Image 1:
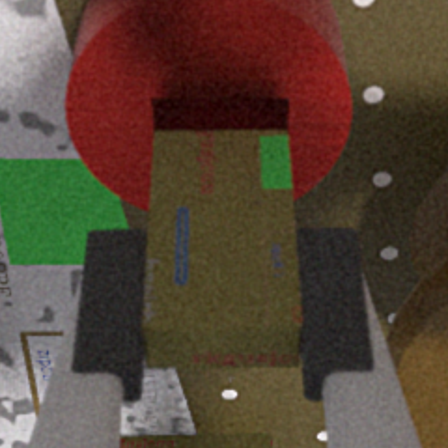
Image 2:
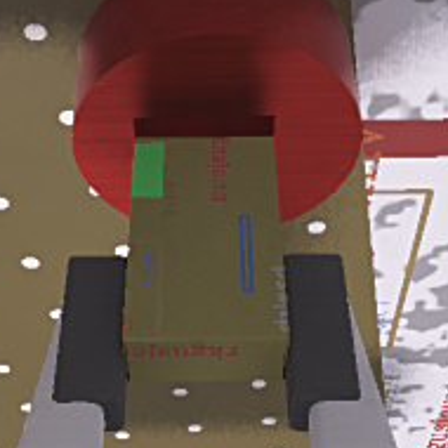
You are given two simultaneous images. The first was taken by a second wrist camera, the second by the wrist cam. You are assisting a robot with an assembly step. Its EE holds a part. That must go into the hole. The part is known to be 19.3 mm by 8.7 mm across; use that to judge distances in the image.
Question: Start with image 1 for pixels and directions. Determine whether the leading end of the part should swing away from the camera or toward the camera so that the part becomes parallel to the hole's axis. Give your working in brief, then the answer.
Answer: Leading end at (220, 151)
30 mm back along its center line: (222, 314)
If it were straight, that would be at (219, 301)
The difference has a component of 14.1 px away from the camera
At about 5.4 px/mm, that's 14.1 / 5.4 = 2.6 mm
Its tail end leans asin(2.6 / 30) = 5° that way, so its leading end points toward the camera
Answer: away
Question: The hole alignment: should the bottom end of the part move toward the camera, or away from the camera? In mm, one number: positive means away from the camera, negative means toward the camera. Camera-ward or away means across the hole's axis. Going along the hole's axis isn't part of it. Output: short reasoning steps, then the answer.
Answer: Image 1: leading end at (220, 151), hole at (220, 124)
Image 2: leading end at (204, 158), hole at (204, 140)
Let g be the gap along the axis, d the offset away from image 1's camera, and s the offset to the right in image 1
s ≈ 0.1 mm
In image 1 it looks 3.9 mm out along the axis: 0.6 g + 0.8 d = 3.9
In image 2 it looks 2.5 mm out along the axis: 0.73 g - 0.69 d - 0.02 s = 2.5
Solving: g = 4.7 mm, d = 1.3 mm
Answer: -1.3
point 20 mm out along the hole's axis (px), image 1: (219, 214)
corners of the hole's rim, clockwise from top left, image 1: (151, 98), (289, 97), (287, 150), (154, 150)
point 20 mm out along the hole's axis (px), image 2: (206, 249)
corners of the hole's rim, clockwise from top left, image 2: (132, 118), (275, 115), (272, 161), (136, 164)
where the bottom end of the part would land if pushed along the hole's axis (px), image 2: (203, 134)
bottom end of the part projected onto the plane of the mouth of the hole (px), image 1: (221, 131)
